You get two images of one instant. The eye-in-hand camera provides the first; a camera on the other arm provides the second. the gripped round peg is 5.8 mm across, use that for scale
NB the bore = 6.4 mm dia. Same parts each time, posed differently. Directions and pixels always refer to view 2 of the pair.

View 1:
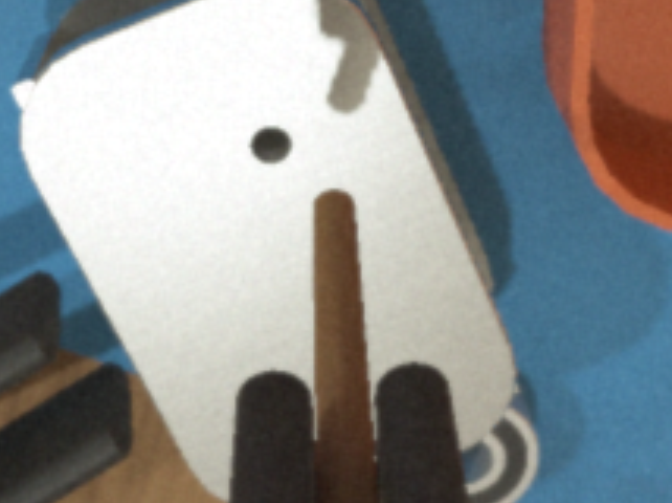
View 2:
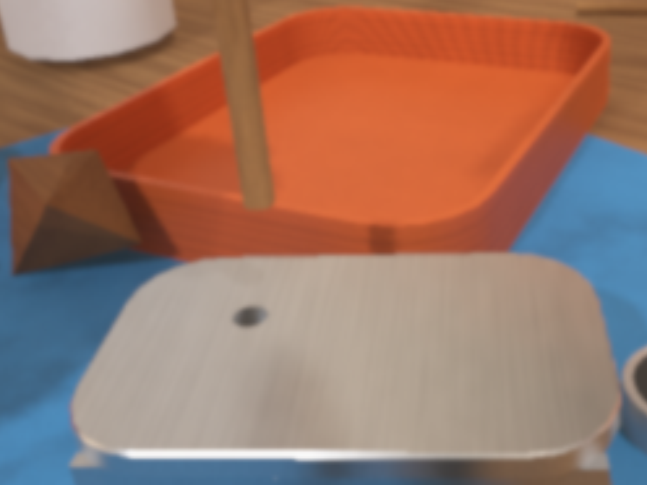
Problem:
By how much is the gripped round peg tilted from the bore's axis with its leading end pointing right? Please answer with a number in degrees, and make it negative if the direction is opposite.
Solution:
0.2
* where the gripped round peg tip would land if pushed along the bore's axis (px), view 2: (272, 290)

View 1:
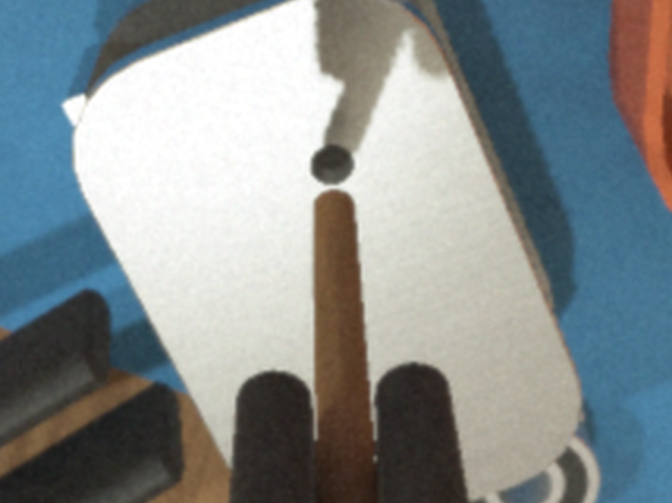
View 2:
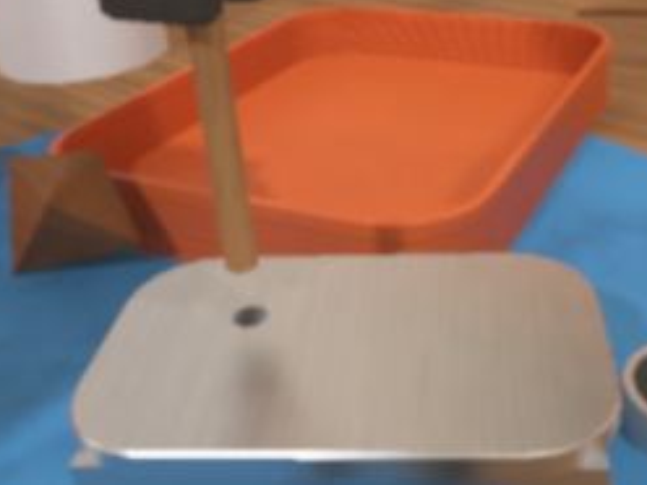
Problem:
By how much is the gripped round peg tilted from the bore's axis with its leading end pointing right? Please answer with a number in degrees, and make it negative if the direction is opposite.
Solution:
0.0
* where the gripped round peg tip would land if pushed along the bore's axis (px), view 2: (250, 316)

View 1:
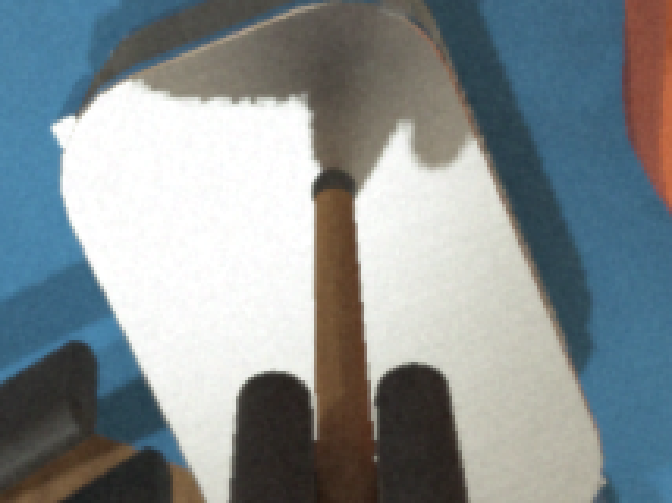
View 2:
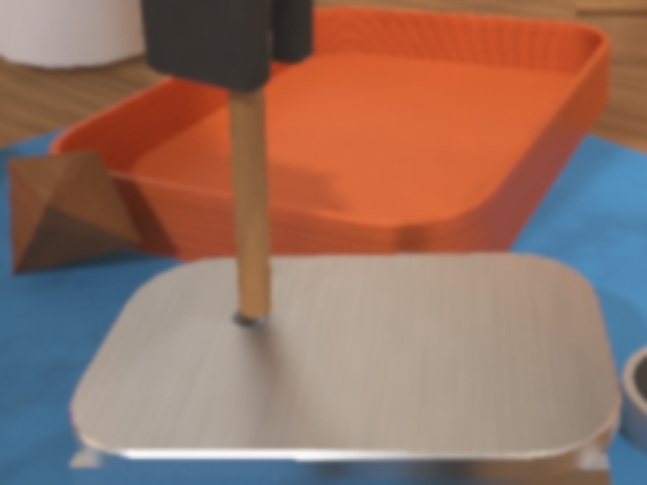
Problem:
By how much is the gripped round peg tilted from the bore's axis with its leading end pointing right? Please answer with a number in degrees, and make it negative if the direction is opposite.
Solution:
-5.1
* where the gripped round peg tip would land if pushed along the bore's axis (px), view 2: (257, 317)

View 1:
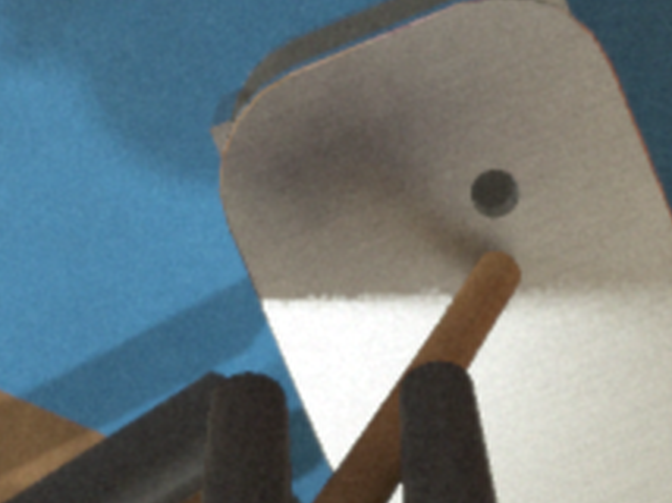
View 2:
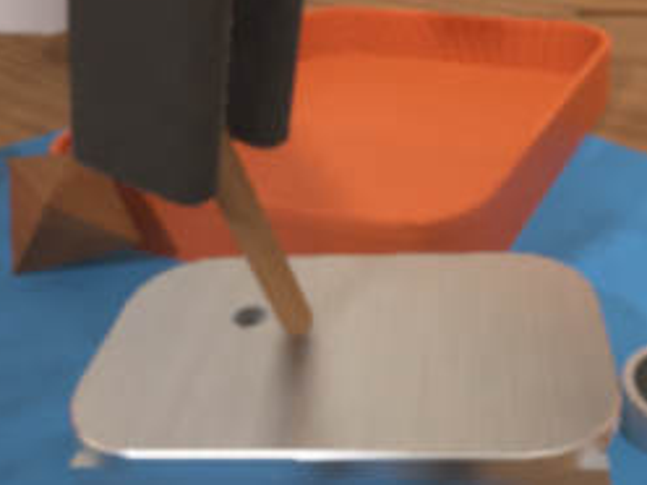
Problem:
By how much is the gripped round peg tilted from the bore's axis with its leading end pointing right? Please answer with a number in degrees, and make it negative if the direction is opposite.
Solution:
11.4
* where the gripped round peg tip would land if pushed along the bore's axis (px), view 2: (298, 327)

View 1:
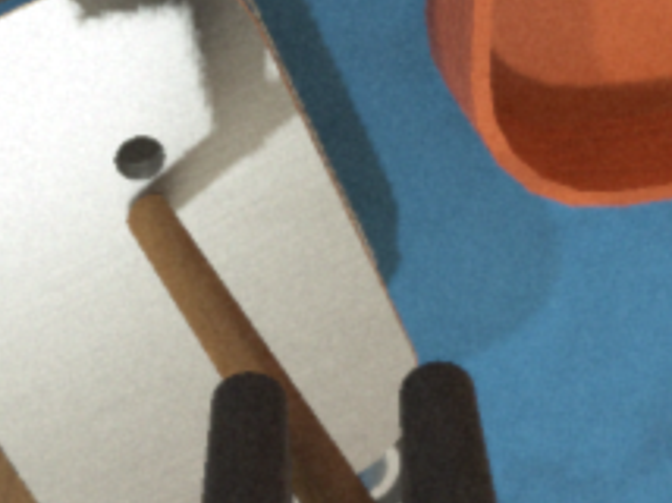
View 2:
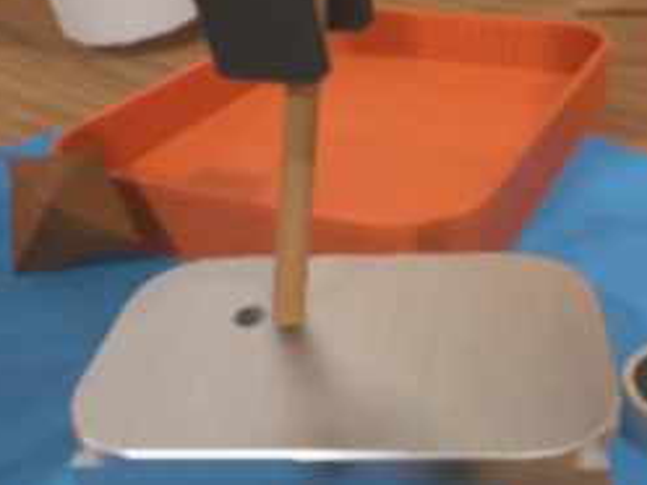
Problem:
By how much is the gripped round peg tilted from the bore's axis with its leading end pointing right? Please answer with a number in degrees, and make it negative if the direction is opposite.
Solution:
-10.9
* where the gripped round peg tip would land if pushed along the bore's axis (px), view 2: (288, 323)

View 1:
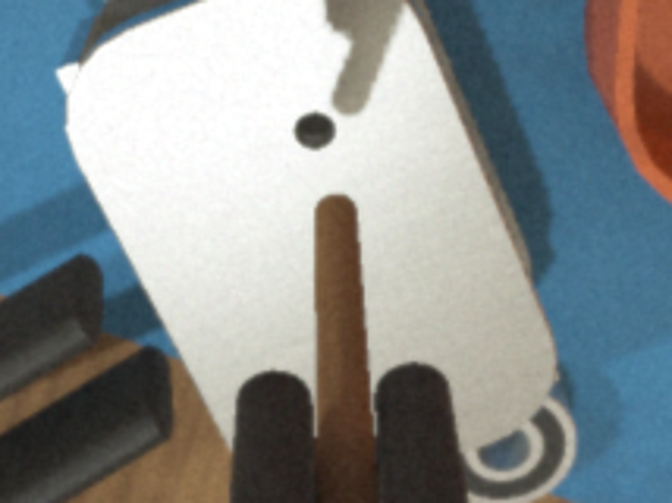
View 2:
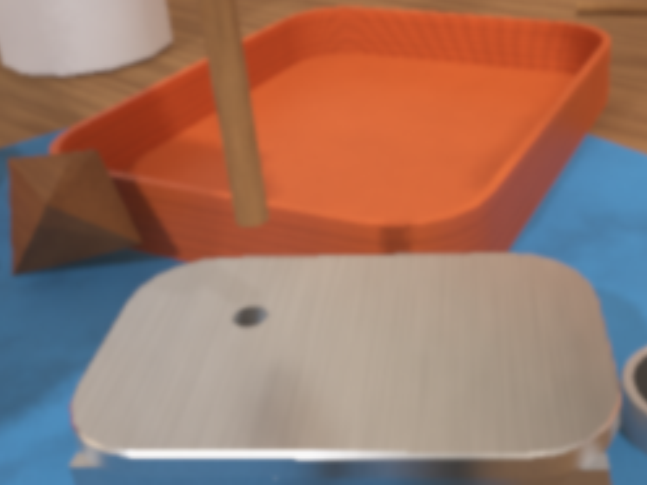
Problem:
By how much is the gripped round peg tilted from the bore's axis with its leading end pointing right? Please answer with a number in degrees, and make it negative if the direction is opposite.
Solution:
0.7
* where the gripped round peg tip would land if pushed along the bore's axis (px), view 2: (266, 310)
